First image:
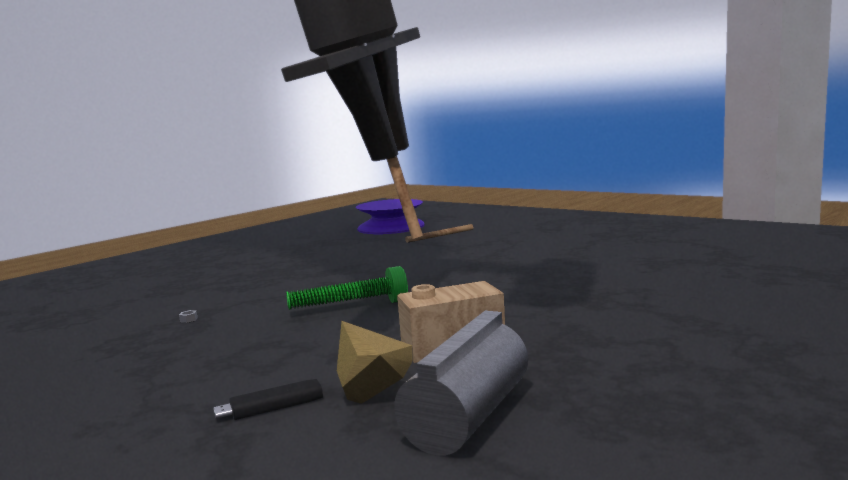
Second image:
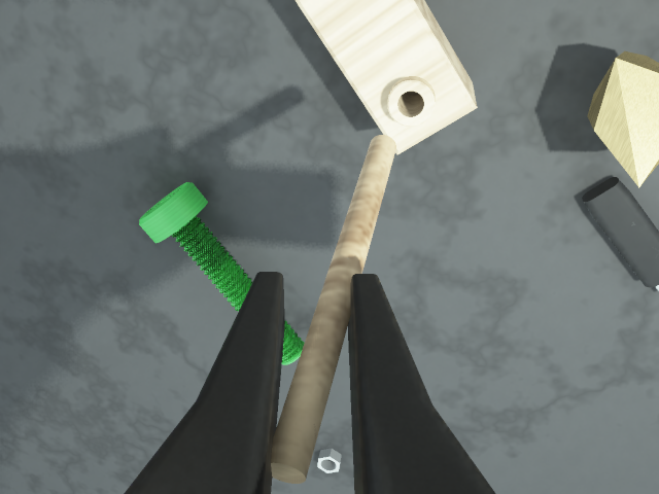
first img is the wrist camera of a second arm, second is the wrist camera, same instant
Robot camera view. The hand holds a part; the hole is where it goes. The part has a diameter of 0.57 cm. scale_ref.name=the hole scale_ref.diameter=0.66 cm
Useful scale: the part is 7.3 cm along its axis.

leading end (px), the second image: x=383, y=145
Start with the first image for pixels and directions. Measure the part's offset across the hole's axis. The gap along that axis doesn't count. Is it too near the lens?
No
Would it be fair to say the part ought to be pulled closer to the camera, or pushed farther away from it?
pulled
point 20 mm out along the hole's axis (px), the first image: x=420, y=248
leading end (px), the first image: x=417, y=237
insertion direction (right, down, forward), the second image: [0.17, -0.48, 0.86]
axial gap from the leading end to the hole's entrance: 0.0250 m
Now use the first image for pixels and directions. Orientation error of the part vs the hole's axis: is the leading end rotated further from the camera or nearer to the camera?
nearer
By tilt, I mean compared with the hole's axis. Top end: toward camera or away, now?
away
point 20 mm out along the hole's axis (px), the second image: x=406, y=128
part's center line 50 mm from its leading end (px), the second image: x=327, y=329
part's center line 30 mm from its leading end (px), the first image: x=399, y=180
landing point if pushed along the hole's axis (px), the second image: x=392, y=113
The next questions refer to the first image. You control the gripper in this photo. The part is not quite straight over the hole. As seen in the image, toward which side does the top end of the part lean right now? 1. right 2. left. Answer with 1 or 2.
2
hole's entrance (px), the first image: x=423, y=287
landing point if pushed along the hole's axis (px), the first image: x=421, y=284
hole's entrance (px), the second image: x=410, y=104
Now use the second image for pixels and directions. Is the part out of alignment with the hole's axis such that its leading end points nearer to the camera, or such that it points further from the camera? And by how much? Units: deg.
nearer, 17°
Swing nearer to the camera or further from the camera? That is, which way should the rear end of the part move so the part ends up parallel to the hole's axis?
nearer
